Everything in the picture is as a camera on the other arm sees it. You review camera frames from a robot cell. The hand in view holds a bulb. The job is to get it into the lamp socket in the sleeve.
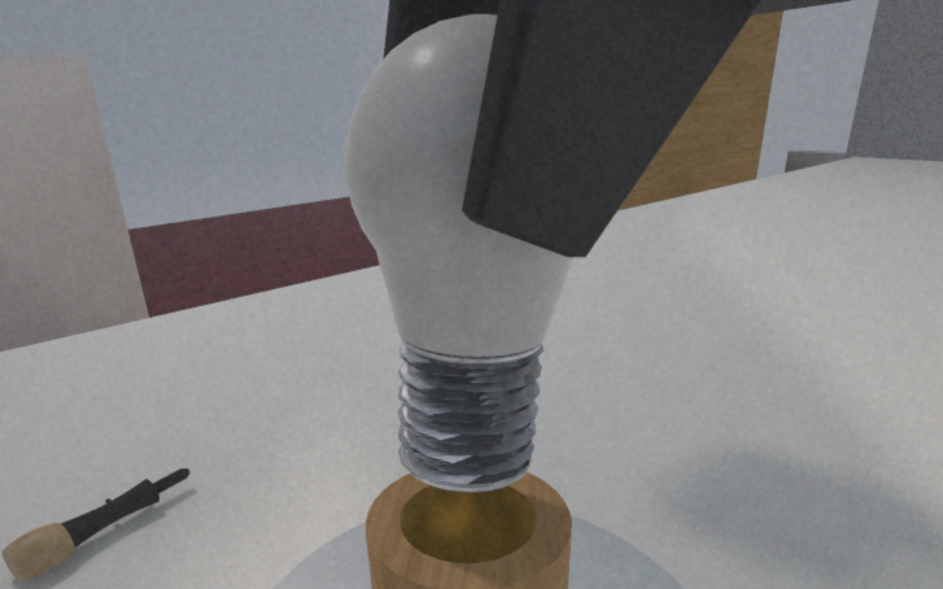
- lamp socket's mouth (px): (467, 516)
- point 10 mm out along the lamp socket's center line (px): (466, 473)
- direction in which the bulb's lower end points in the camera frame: [-0.03, 0.92, 0.39]
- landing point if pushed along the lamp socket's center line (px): (466, 512)
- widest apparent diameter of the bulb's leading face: 123 px
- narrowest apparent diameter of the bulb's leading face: 64 px
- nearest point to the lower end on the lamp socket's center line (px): (466, 461)
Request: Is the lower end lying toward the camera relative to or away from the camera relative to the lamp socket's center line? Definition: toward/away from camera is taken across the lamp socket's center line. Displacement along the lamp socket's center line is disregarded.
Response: away
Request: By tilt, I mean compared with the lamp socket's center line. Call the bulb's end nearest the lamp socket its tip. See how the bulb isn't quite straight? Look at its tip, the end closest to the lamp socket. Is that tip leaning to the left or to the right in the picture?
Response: Left
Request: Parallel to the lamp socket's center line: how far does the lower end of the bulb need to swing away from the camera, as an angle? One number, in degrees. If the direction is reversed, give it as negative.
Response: +1.4
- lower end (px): (465, 457)
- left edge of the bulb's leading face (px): (404, 455)
